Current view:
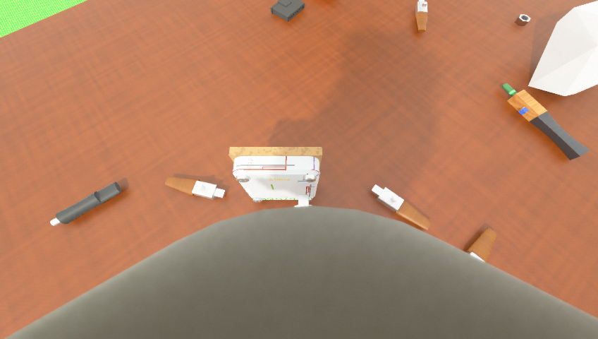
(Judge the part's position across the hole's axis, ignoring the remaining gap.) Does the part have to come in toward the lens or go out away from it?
in
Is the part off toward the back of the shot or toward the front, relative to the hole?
Toward the back
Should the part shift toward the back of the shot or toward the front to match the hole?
Toward the front
